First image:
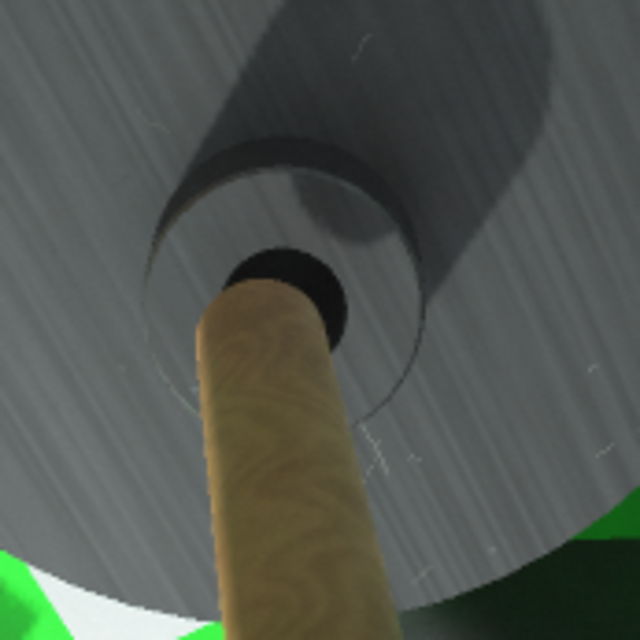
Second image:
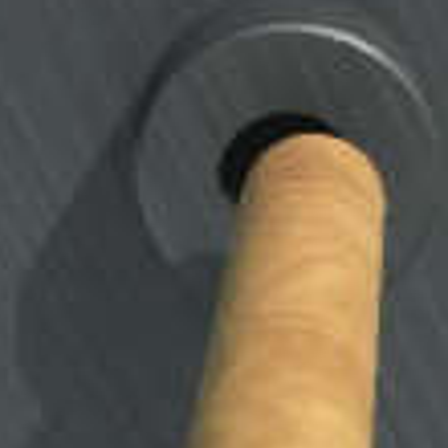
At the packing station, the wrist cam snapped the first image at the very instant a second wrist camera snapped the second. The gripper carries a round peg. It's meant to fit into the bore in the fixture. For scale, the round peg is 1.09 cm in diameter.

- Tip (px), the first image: [260, 343]
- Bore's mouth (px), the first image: [283, 312]
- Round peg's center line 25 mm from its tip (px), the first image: [281, 462]
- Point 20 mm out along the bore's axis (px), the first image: [277, 397]
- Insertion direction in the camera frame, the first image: [0.01, -0.54, 0.84]
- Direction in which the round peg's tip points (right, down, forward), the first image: [-0.08, -0.54, 0.83]
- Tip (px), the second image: [312, 204]
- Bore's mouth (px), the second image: [287, 180]
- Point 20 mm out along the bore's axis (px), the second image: [297, 274]
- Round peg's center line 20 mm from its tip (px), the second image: [299, 302]
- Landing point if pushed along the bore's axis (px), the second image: [308, 175]
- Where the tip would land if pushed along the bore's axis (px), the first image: [263, 317]

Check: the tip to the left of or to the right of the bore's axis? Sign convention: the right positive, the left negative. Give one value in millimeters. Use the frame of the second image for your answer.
2

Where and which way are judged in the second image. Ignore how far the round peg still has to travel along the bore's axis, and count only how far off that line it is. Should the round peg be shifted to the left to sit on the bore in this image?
Yes

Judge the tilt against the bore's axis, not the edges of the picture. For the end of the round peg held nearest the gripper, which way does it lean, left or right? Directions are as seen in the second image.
left

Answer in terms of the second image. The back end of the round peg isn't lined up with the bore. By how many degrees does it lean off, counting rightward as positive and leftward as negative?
-5.2°

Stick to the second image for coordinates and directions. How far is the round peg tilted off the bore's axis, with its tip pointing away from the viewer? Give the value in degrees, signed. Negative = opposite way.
1.0

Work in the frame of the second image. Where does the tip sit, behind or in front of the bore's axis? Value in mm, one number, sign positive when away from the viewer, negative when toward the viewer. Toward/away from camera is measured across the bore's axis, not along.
0
